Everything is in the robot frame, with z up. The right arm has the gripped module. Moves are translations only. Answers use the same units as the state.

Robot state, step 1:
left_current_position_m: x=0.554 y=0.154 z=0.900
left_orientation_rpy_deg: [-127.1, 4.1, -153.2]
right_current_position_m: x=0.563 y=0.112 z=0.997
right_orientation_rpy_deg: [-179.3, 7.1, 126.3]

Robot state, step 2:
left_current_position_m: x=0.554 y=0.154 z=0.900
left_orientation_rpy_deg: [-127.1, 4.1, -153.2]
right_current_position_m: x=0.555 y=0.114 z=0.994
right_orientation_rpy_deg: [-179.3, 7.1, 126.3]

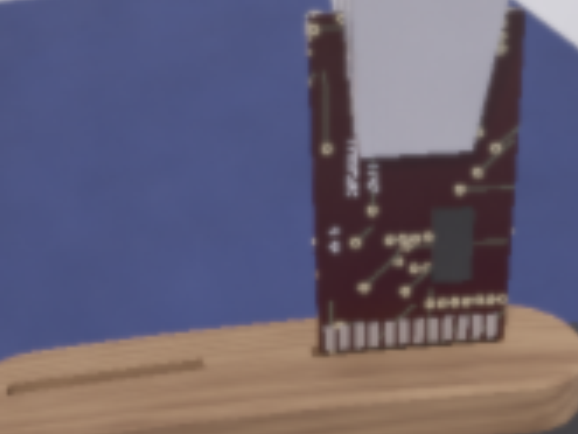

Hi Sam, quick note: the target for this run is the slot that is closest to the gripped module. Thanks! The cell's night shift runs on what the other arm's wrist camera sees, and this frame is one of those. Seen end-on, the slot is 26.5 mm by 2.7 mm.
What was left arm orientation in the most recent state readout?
[-127.1, 4.1, -153.2]
